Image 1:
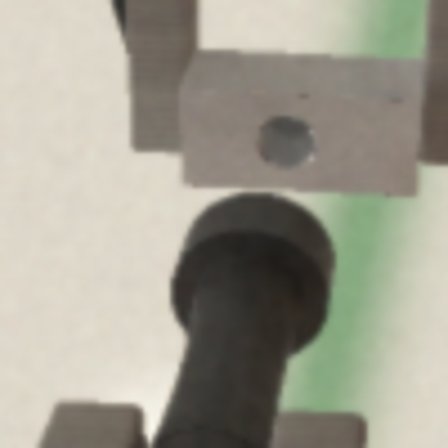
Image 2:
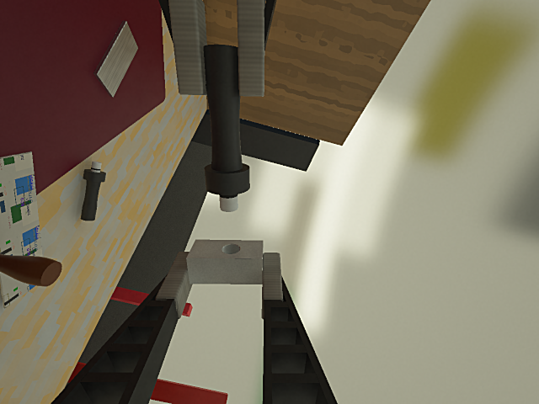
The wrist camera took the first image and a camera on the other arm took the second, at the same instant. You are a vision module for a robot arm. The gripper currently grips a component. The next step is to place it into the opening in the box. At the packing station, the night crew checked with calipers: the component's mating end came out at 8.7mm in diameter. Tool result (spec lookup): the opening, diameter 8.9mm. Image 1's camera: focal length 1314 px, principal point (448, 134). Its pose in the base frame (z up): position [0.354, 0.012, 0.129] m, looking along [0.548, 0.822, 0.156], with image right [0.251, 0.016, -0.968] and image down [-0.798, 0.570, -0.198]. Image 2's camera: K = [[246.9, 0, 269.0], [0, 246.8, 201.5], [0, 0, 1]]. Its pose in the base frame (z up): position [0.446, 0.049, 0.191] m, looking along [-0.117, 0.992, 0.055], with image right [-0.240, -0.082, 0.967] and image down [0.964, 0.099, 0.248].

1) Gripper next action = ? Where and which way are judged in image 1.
It's lined up and straight, so push it straight in.
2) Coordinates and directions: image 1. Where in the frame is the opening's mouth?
(286, 142)
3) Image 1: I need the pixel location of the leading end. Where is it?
(269, 217)
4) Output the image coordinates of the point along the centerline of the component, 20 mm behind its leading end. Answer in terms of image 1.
(250, 297)
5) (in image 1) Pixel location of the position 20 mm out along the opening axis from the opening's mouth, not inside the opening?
(271, 206)
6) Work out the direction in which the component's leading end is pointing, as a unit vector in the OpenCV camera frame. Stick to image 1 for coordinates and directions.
[0.00, -0.45, 0.89]
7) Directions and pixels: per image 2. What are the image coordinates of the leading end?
(229, 208)
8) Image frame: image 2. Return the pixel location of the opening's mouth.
(231, 248)
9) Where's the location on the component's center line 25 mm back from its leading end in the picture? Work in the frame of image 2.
(226, 157)
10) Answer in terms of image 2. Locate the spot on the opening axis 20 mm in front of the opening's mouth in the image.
(229, 214)
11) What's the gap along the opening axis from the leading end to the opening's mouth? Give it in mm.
23 mm
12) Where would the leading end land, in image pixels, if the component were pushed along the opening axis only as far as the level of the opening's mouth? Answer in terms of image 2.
(231, 248)
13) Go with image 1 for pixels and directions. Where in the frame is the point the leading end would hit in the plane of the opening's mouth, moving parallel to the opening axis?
(286, 142)
